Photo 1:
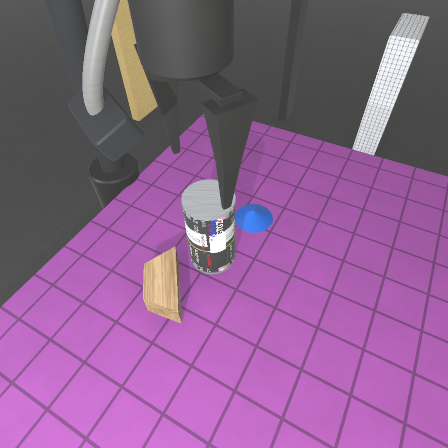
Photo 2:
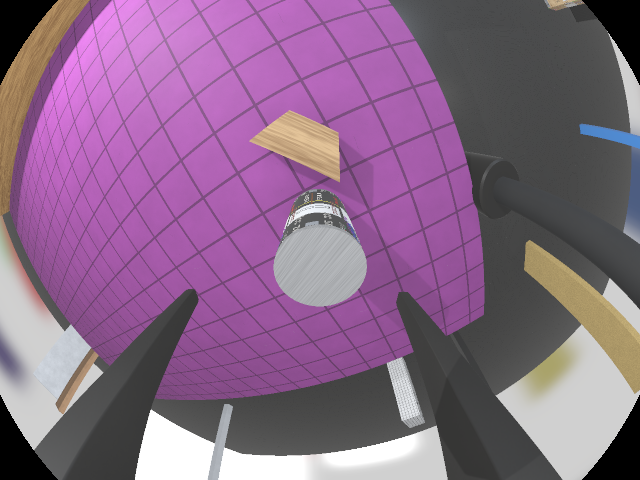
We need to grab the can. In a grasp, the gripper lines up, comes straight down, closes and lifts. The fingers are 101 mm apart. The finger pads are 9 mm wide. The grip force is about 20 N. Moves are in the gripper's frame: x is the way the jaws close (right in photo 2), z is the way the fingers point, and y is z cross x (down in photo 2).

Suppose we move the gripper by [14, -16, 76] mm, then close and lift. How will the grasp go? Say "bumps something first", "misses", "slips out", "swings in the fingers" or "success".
slips out
